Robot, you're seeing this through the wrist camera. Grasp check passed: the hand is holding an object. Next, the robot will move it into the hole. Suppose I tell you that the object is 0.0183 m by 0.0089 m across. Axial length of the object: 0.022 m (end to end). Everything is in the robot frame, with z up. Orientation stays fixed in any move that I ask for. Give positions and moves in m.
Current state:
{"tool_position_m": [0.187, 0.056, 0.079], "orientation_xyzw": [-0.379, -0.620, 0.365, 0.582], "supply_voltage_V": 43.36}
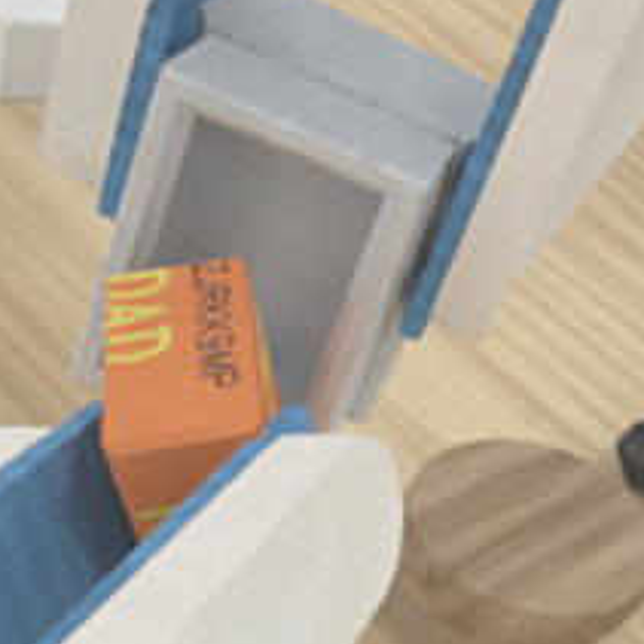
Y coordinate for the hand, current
0.056
